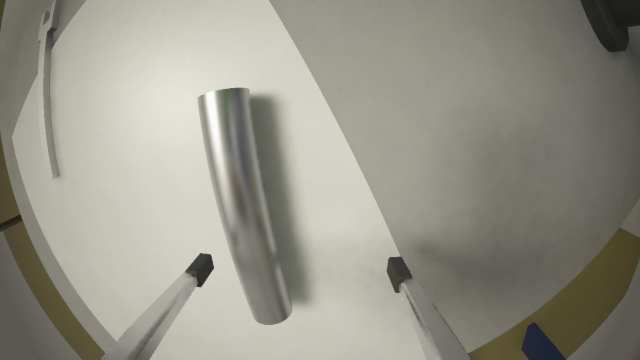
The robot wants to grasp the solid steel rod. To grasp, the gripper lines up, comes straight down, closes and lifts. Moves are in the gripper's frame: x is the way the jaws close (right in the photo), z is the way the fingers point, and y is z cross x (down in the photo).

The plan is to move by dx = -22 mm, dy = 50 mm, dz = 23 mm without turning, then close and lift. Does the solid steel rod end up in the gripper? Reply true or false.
false

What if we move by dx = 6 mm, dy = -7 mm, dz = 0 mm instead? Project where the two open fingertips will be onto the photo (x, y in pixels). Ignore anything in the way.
[222, 248] and [402, 249]

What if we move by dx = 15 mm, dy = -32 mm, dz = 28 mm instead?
[255, 174] and [408, 174]
